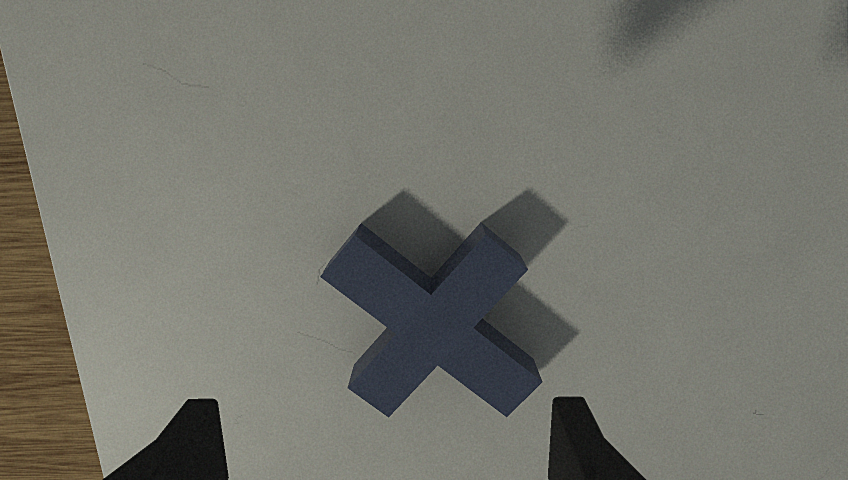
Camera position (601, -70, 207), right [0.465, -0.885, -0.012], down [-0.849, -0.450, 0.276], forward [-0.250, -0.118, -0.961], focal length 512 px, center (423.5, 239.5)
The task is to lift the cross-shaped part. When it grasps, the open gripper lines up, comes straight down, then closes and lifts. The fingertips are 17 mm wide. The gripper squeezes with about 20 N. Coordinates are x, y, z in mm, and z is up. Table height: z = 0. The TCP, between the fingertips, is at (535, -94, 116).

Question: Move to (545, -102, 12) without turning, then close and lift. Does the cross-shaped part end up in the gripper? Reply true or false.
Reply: false
